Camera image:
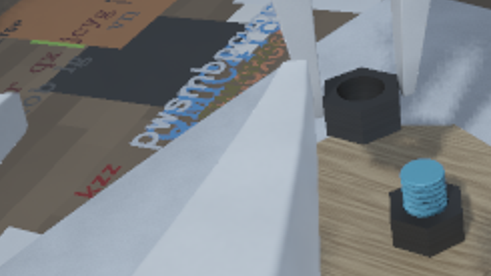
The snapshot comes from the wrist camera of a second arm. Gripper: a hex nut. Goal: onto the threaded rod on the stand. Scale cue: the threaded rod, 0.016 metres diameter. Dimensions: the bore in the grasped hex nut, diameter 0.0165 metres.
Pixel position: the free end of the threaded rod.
[422, 171]
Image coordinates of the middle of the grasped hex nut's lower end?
[364, 121]
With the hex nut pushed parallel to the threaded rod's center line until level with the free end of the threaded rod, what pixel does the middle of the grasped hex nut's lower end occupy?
[368, 153]
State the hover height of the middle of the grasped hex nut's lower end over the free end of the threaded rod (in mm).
14 mm
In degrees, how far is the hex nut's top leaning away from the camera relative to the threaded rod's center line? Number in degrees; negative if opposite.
0
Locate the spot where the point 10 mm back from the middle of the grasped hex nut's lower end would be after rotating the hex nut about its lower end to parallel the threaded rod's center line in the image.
[361, 97]
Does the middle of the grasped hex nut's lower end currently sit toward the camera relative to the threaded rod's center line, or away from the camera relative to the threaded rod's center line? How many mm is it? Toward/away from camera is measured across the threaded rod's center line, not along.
Away, 14 mm
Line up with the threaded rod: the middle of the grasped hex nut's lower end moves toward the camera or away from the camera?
Toward
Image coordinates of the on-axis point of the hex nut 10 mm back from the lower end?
[361, 97]
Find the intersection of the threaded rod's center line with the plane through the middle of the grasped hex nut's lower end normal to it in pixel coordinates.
[419, 138]
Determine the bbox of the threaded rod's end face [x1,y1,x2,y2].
[401, 158, 443, 184]
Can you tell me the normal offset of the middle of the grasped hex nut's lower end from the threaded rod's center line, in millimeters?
23 mm
